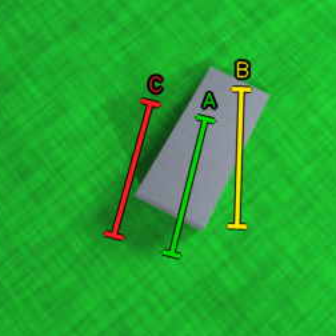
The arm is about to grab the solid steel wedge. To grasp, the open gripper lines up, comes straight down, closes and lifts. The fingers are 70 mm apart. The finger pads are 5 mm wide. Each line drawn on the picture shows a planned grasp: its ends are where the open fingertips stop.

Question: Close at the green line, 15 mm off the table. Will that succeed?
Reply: No
